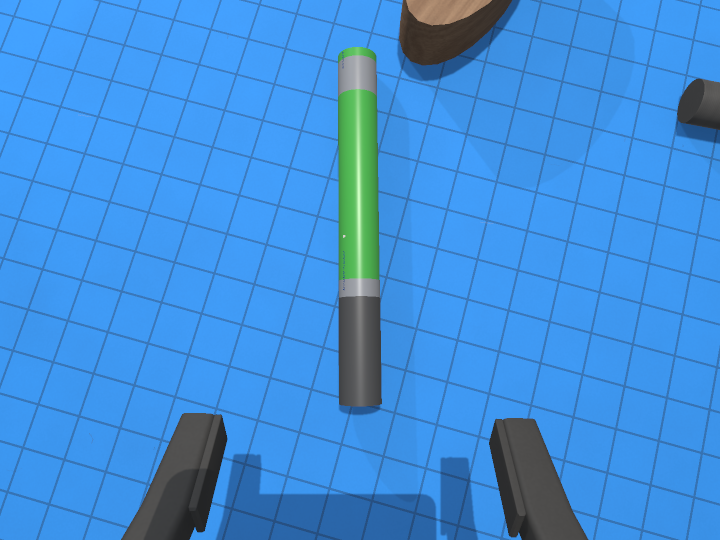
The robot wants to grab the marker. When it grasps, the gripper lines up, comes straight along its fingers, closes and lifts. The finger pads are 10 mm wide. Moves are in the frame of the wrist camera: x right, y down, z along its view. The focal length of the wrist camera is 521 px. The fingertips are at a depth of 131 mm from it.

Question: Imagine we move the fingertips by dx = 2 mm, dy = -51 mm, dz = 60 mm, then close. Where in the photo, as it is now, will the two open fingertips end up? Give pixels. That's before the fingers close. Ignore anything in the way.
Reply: (273, 238) and (456, 241)

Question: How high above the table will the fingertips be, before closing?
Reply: 22 mm

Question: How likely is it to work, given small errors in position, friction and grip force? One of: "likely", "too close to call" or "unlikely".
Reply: unlikely

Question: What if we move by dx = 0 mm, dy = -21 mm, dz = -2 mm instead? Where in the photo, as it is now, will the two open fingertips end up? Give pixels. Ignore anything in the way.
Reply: (222, 342) and (494, 346)
